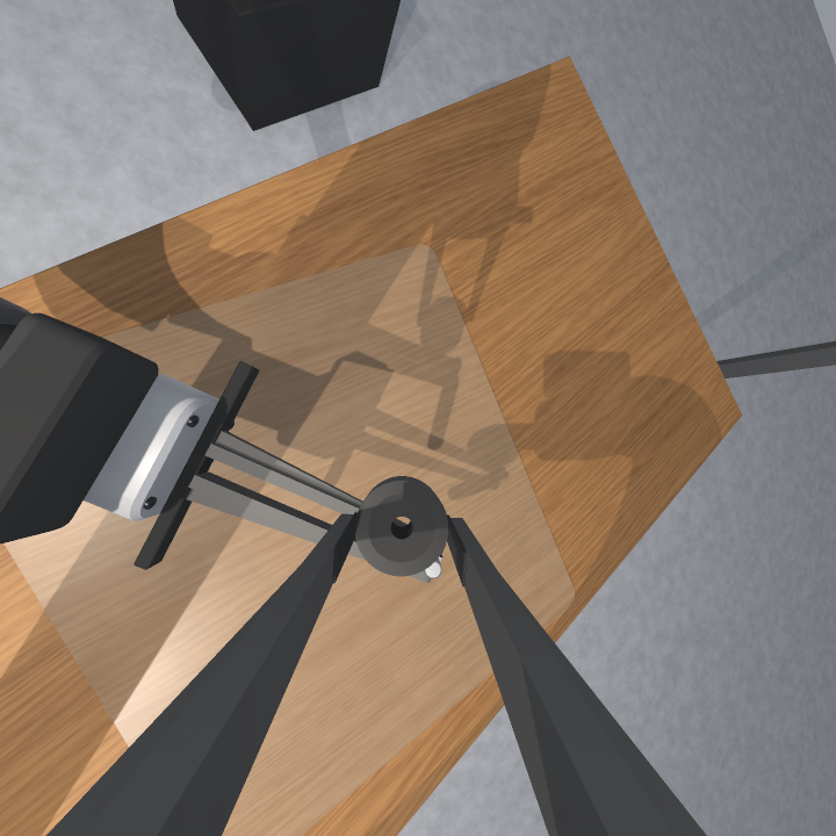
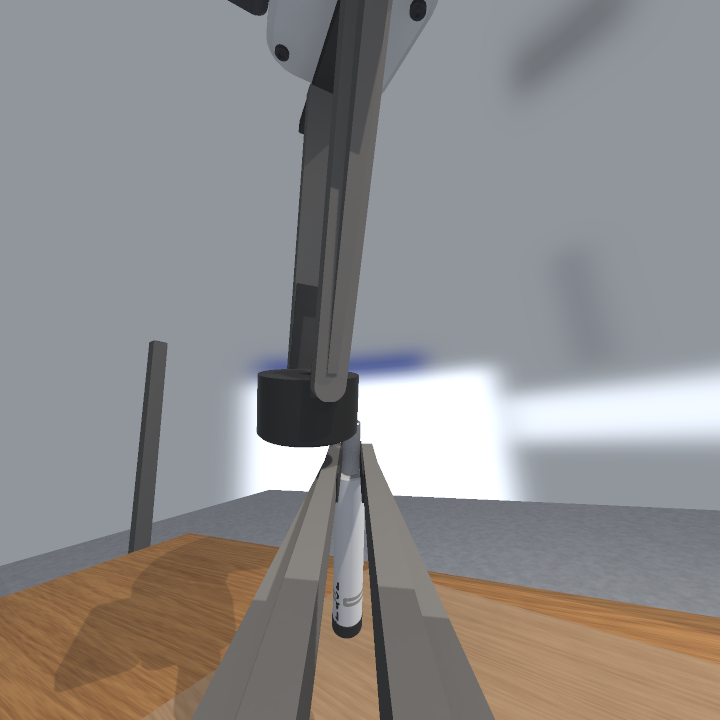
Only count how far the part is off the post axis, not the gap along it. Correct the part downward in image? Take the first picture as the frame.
Yes
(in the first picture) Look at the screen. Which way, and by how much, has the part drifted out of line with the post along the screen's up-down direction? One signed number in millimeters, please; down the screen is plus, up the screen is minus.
-22.4 mm
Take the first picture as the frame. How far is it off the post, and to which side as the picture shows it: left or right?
13.2 mm to the left
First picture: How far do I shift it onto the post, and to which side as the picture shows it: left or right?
13.2 mm to the right
